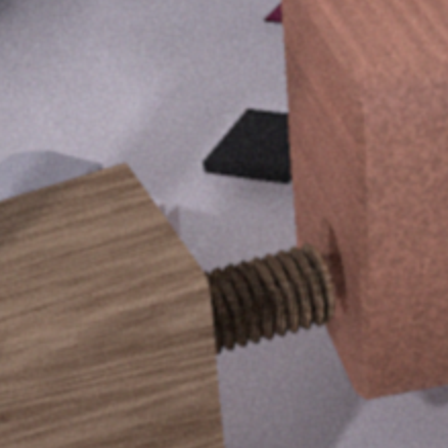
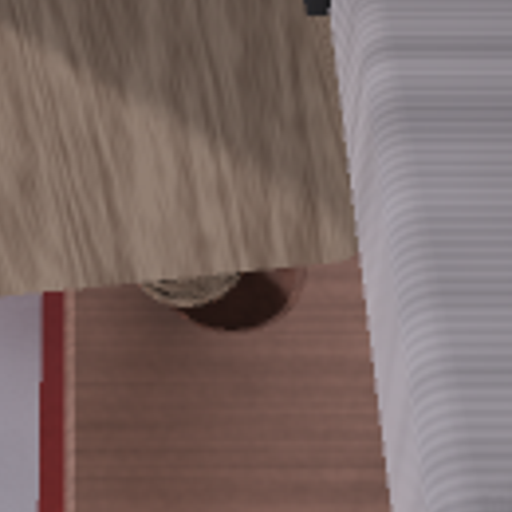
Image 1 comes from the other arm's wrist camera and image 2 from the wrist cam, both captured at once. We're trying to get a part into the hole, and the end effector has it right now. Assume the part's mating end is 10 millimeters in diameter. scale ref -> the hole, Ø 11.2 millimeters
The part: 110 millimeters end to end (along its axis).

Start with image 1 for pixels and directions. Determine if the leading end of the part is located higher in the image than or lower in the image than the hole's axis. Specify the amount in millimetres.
Lower, 1.1 mm

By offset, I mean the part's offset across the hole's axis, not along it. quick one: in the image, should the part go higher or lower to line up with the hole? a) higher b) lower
a

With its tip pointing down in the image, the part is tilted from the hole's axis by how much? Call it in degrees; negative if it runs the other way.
-4.7

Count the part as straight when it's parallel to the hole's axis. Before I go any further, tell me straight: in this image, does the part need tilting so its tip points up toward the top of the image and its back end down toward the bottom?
No

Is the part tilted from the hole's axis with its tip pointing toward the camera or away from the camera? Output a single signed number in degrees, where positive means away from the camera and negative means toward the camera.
+8.3

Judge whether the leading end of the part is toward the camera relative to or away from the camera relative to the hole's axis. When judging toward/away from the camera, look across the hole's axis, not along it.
Toward

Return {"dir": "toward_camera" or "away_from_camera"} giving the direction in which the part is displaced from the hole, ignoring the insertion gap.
{"dir": "toward_camera"}

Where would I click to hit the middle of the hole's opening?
(333, 271)

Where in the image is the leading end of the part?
(319, 283)

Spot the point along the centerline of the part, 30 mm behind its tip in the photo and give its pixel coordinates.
(74, 350)

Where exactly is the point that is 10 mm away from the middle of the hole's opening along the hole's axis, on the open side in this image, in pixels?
(251, 286)

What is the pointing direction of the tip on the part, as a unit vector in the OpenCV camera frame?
[0.93, -0.27, 0.25]

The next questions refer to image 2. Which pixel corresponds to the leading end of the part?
(189, 257)

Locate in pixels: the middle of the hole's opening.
(228, 265)

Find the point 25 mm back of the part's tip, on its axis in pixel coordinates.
(147, 60)

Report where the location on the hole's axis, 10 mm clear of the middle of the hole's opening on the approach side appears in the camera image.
(234, 190)

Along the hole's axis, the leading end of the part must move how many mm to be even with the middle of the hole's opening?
2.4 mm

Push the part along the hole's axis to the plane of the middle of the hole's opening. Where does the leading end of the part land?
(188, 275)

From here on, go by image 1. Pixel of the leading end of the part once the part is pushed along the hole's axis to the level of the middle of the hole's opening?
(340, 279)

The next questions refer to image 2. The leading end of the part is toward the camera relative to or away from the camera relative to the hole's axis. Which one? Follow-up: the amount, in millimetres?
Toward, 1.4 mm

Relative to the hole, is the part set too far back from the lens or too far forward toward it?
Too far forward toward the lens, 1.4 mm.
